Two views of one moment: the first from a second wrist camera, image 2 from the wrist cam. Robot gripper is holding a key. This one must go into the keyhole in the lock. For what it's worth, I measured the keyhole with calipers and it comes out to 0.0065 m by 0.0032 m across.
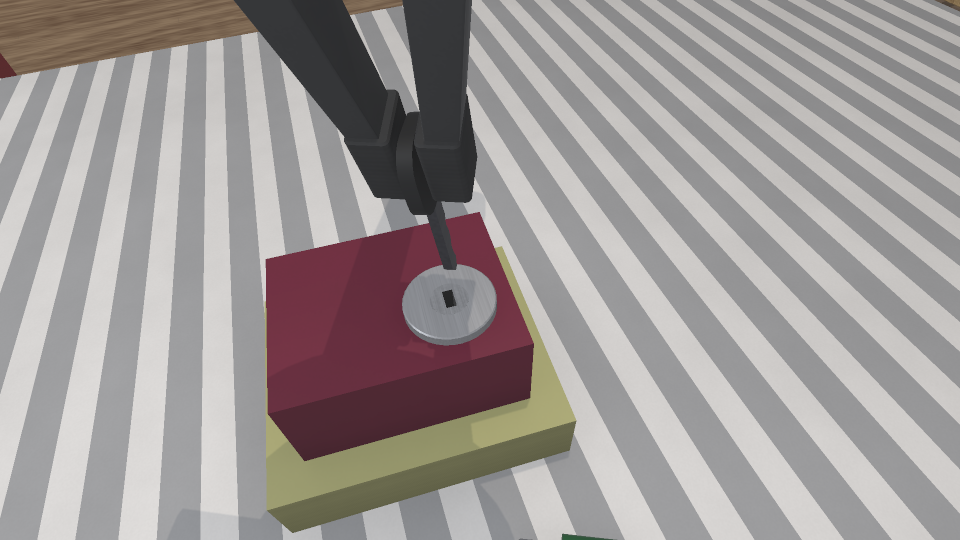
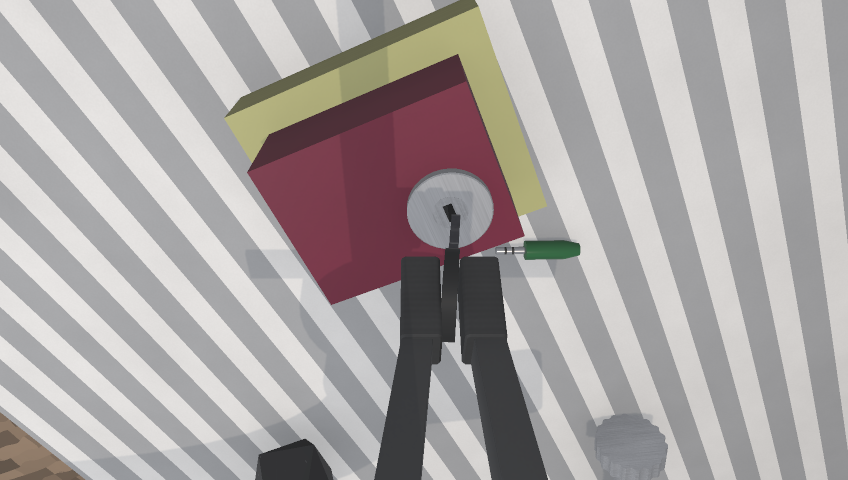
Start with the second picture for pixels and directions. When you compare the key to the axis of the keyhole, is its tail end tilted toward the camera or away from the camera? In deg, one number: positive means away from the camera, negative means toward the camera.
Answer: +1
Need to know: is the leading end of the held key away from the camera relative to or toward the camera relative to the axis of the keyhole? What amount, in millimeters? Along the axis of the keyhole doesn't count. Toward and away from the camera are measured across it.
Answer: toward, 3.8 mm
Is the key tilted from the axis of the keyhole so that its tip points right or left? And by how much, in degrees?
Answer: right, 6°
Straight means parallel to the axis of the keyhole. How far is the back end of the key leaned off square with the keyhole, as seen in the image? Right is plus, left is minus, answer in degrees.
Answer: -6°
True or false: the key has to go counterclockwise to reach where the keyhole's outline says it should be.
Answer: True.
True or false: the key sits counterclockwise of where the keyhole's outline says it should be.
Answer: False.
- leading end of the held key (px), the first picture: (452, 267)
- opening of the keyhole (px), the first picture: (449, 298)
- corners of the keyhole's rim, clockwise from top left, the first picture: (441, 292), (451, 289), (456, 305), (446, 308)
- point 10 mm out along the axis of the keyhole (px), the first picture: (446, 277)
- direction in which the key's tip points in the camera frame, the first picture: [0.15, 0.63, 0.76]
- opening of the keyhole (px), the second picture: (450, 212)
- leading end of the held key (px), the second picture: (456, 217)
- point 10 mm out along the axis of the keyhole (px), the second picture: (452, 227)
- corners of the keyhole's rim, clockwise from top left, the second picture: (442, 206), (451, 203), (458, 219), (449, 222)
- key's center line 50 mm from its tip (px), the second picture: (448, 322)
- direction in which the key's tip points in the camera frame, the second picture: [0.08, -0.55, 0.83]
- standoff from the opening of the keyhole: 10.1 mm
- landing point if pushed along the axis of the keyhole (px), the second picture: (453, 202)
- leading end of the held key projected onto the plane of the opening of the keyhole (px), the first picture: (454, 288)
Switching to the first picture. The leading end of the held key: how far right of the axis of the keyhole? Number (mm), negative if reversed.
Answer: +2.0
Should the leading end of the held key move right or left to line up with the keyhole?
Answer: left
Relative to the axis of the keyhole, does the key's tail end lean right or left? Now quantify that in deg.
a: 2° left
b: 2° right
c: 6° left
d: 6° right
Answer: c
